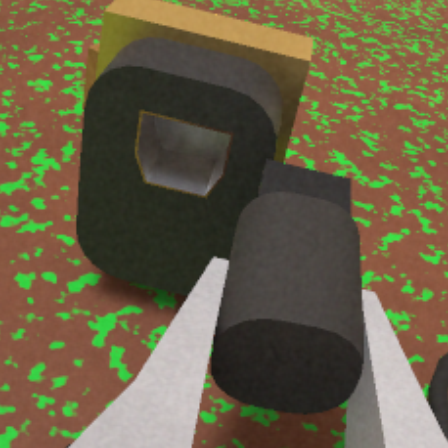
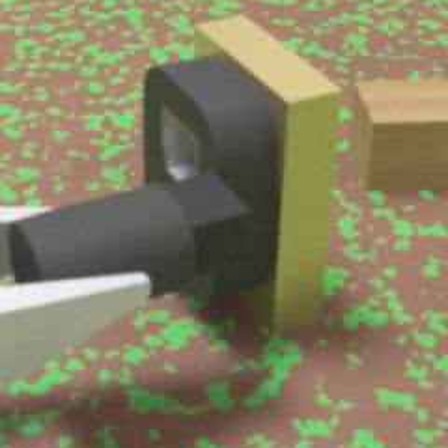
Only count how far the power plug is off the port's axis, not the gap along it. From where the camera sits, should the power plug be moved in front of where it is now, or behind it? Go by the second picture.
behind

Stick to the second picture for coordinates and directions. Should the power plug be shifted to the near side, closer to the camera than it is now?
No

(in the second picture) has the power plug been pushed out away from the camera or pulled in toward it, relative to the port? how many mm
pulled in toward the camera, 18.3 mm

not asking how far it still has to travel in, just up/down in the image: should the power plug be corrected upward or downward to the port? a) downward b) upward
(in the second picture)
b

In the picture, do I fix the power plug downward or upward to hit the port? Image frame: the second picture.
Fix it upward in the picture.

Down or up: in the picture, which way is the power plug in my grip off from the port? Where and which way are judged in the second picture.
down
